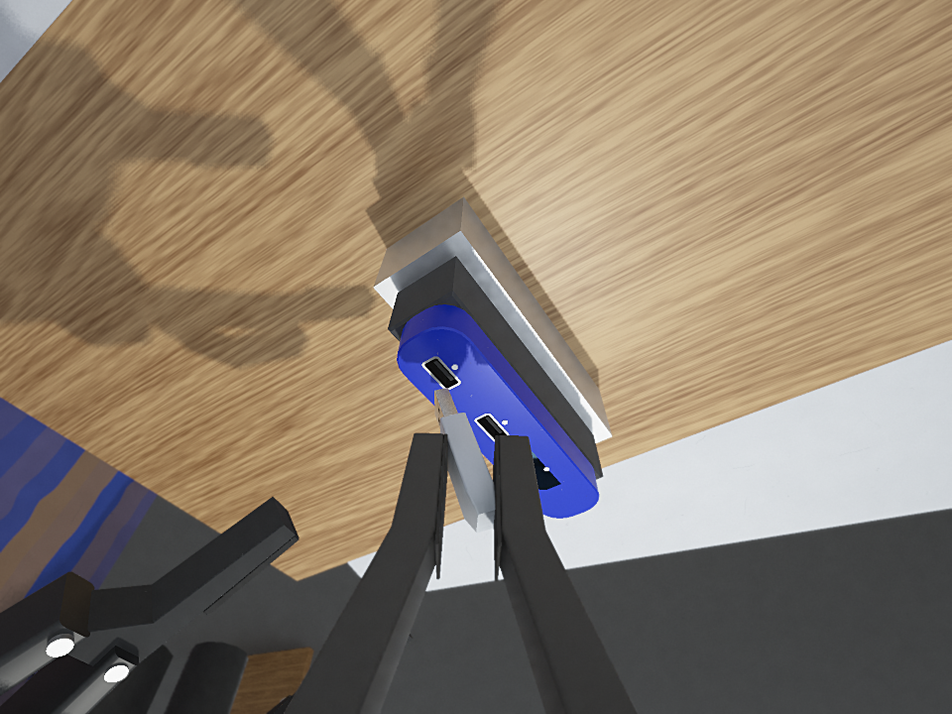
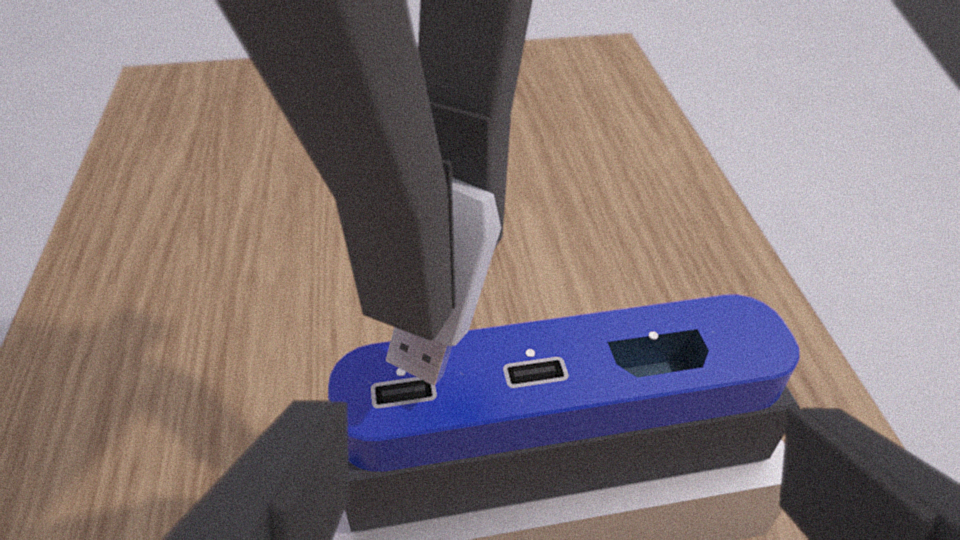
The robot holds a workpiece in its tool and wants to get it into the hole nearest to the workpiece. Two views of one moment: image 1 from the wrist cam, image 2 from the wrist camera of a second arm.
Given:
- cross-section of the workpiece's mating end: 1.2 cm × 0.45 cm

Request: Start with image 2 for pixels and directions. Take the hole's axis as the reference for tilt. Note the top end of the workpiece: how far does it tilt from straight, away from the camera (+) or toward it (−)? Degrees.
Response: 12°

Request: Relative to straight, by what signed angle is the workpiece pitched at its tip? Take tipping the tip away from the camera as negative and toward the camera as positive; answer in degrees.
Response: +12°

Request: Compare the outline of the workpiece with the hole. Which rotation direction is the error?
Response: Clockwise

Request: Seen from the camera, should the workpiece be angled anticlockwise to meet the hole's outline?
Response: Yes

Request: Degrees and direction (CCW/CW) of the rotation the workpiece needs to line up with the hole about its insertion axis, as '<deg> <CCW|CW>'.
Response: 36 CCW

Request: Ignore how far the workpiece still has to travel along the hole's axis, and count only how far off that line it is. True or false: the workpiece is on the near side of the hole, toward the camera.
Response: True

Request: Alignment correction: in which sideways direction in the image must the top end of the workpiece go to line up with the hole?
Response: Left

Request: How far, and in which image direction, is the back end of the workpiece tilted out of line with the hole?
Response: 17° to the right

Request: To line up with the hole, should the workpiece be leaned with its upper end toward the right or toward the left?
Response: Its upper end should be leaned toward the left.

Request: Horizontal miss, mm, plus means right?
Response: 2.9 mm

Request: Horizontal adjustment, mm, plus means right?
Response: -2.9 mm

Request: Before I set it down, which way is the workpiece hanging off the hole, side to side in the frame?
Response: Right
